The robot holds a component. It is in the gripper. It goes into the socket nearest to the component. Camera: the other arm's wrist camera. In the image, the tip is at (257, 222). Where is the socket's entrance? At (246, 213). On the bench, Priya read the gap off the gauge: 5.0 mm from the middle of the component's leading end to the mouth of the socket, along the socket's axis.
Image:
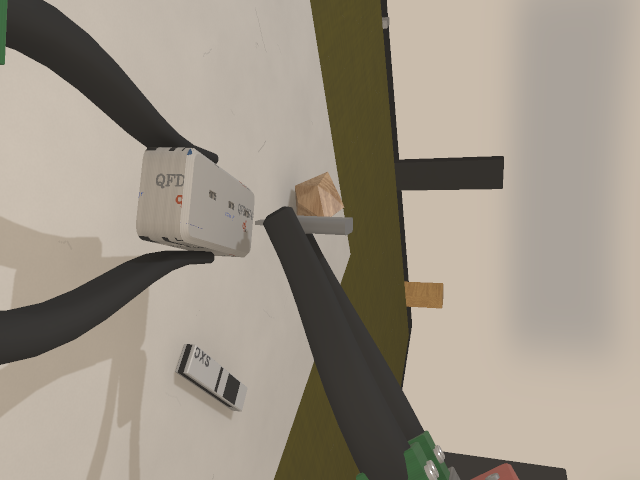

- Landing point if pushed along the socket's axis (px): (246, 221)
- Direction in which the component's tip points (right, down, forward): [-0.95, -0.05, 0.31]
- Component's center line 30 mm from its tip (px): (327, 225)
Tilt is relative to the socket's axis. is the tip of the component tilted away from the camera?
yes
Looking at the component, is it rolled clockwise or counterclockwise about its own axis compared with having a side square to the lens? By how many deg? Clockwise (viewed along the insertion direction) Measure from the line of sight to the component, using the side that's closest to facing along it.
Unclear from this view: probably between 3.0° clockwise and 32.0° counterclockwise. I'd look again from closer, or from another side.
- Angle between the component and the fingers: 56.0°
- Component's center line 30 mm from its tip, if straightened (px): (330, 225)
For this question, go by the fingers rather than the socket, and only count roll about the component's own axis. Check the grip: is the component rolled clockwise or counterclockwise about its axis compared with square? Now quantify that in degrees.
Unclear from this view: probably between 6.0° clockwise and 29.0° counterclockwise. I'd look again from closer, or from another side.
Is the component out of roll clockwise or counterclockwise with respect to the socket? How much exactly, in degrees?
Hard to tell from this view: somewhere between 14.0° clockwise and 21.0° counterclockwise. I'd look again from closer, or from another side.
